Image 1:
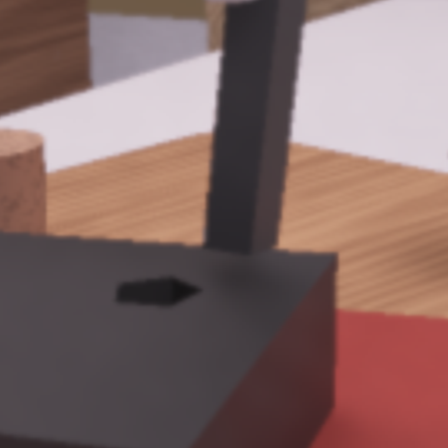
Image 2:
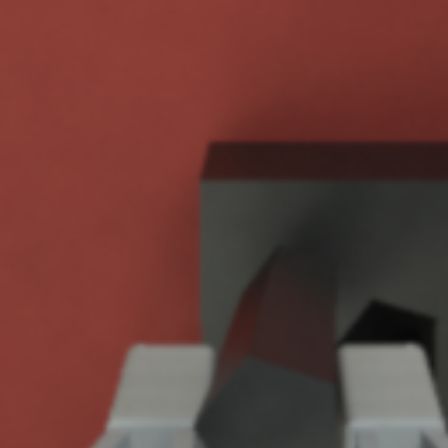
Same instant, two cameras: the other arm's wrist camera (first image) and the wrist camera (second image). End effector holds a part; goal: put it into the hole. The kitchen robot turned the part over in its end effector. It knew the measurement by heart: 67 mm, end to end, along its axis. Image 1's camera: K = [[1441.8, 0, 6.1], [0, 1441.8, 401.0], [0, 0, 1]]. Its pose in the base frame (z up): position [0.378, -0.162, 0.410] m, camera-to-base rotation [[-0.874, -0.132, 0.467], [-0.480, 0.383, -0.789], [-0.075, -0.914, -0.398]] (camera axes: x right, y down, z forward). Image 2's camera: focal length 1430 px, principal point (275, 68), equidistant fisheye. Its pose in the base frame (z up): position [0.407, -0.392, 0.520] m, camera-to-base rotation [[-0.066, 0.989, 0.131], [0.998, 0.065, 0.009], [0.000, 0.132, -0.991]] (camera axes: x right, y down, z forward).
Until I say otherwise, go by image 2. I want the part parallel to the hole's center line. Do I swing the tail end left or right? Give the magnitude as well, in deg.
Right, 2 deg

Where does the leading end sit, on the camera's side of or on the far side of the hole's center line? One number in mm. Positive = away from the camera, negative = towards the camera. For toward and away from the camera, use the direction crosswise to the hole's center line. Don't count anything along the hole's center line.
-12

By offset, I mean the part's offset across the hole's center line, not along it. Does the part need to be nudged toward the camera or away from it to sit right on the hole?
Away from it

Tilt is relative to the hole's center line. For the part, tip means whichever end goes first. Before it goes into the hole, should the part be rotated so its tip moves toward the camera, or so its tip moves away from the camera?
It should be rotated so its tip moves toward the camera.

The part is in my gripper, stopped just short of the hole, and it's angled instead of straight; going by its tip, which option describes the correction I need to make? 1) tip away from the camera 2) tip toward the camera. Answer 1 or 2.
2

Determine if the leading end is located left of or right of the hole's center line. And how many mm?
Left, 12 mm

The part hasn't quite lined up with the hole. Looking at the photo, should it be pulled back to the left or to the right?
It should be pulled back to the right.
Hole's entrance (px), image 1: (155, 291)
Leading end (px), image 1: (236, 243)
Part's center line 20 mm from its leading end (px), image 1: (248, 127)
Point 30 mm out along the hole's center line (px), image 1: (149, 114)
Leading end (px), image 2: (294, 293)
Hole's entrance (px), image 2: (389, 350)
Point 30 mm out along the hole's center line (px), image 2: (408, 430)
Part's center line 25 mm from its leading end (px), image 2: (287, 331)
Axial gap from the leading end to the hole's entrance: 5 mm
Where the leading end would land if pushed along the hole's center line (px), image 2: (293, 283)
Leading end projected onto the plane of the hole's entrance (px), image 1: (236, 270)

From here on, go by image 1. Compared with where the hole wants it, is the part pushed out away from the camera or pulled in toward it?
Pushed out
